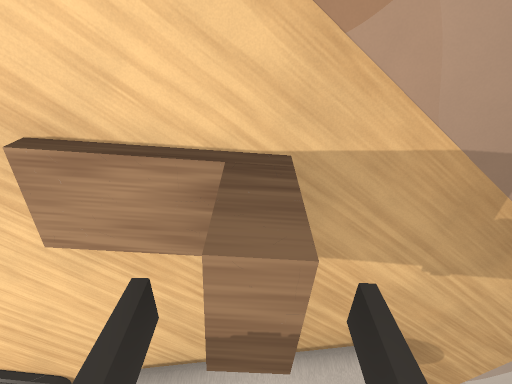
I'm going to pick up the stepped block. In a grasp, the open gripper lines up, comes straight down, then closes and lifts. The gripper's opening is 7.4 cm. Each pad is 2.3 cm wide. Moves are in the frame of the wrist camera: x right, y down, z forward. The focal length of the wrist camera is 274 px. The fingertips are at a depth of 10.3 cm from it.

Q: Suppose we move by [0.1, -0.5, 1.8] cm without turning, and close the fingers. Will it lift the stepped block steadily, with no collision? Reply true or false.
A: true

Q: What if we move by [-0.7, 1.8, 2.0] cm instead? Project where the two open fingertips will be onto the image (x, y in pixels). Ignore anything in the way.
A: [155, 321] and [320, 324]

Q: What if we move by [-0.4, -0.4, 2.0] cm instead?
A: [163, 272] and [328, 276]

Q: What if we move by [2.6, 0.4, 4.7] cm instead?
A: [234, 272] and [369, 275]

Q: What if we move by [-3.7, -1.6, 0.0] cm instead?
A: [55, 255] and [253, 260]

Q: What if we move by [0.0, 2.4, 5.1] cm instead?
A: [188, 307] and [320, 310]

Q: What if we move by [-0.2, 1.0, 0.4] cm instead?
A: [154, 321] and [344, 325]
